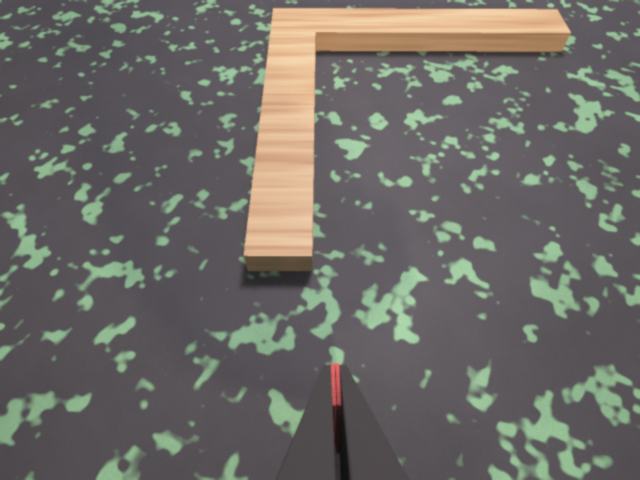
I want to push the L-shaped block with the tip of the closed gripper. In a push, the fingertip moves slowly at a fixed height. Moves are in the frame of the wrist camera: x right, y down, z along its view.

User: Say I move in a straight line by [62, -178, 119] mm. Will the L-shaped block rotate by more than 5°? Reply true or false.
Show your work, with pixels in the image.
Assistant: The push goes from [334, 385] to [432, 17].
In the image, it goes mostly up.
The center of mass is at [363, 71].
The push's line passes right of the center of mass.
Pushing up, right of the center of mass, turns it counterclockwise.
Answer: true
